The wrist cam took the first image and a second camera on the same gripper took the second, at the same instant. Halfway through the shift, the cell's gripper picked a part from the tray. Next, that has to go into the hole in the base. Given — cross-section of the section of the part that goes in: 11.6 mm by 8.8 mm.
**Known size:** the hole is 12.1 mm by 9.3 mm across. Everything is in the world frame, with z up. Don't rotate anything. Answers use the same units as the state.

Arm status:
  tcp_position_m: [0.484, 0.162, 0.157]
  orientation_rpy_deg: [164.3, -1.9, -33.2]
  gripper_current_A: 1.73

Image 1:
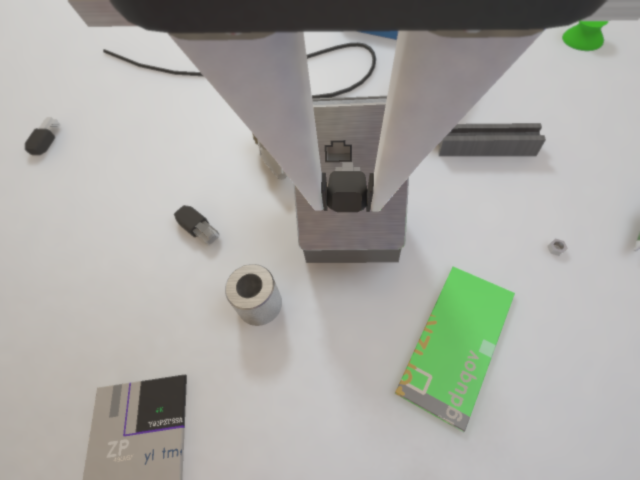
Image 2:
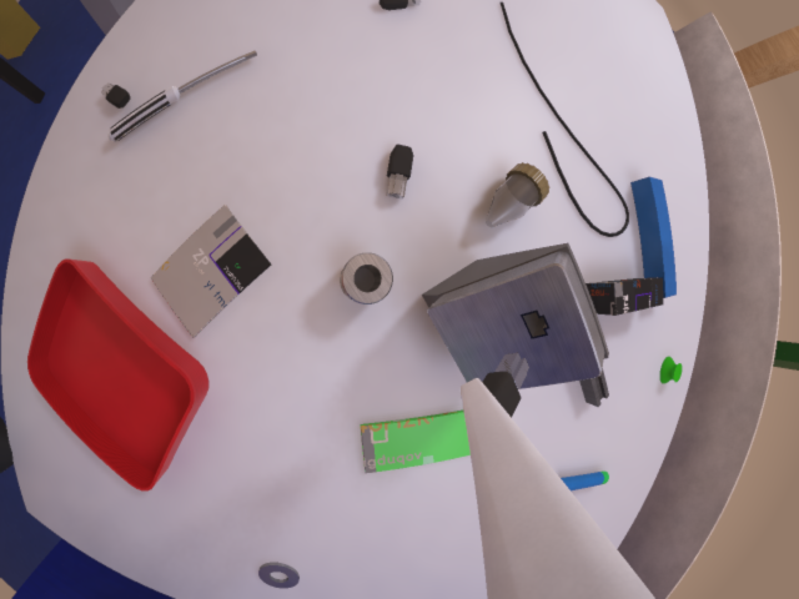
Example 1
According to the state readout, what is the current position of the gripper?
[0.484, 0.162, 0.157]
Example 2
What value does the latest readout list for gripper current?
1.73 A
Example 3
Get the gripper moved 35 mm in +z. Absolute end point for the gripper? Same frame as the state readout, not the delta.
[0.484, 0.162, 0.192]
